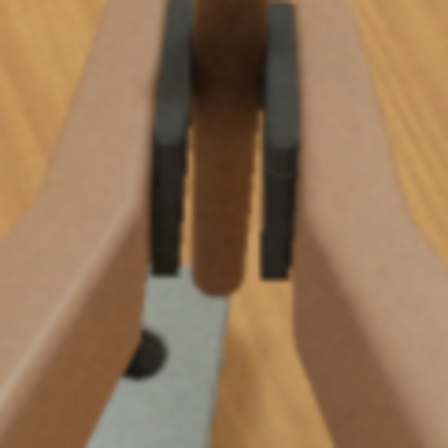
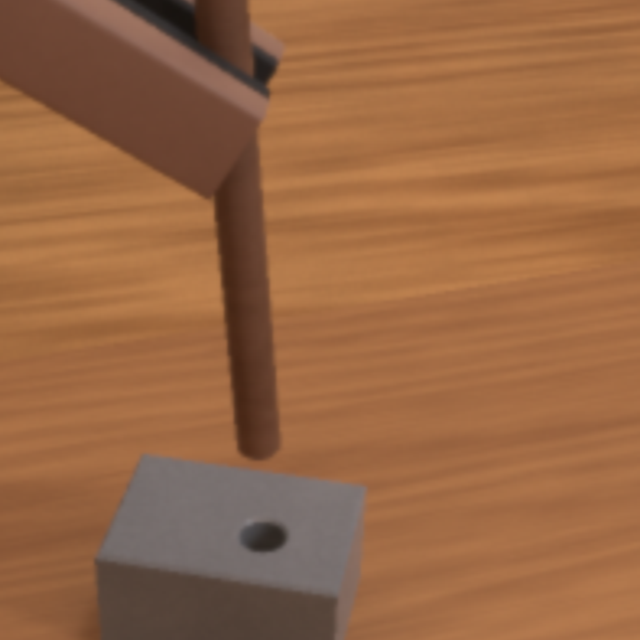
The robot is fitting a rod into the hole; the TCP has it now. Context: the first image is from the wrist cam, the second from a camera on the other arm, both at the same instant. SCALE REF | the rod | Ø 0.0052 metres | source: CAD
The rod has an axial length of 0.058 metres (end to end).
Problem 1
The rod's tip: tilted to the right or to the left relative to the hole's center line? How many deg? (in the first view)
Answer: 1° right
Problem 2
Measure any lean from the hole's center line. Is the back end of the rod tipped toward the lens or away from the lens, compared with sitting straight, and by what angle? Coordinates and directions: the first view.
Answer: Toward the lens, 5°
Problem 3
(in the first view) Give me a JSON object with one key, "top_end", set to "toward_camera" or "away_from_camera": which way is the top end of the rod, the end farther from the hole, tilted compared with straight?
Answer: {"top_end": "toward_camera"}
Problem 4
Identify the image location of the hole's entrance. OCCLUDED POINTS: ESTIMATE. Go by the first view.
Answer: (137, 352)
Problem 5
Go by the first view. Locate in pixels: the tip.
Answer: (217, 275)
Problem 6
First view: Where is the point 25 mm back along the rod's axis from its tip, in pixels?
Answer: (223, 168)
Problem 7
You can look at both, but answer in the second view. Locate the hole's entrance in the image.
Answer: (262, 534)
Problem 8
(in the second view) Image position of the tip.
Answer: (259, 450)
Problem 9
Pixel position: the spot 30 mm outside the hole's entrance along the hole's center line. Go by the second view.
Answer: (265, 340)
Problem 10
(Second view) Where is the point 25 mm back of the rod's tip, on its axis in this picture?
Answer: (243, 261)
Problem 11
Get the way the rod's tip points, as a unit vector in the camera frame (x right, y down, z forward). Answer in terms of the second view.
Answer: [0.08, 0.78, 0.62]
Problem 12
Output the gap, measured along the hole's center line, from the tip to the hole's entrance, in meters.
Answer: 0.0198
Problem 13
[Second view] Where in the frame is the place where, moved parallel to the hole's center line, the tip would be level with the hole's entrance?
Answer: (257, 574)
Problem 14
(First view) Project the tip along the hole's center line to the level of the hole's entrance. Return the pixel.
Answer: (210, 353)
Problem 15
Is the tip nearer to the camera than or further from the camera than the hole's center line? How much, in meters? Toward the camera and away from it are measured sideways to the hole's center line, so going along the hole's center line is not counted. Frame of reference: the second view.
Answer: 0.0076 m nearer
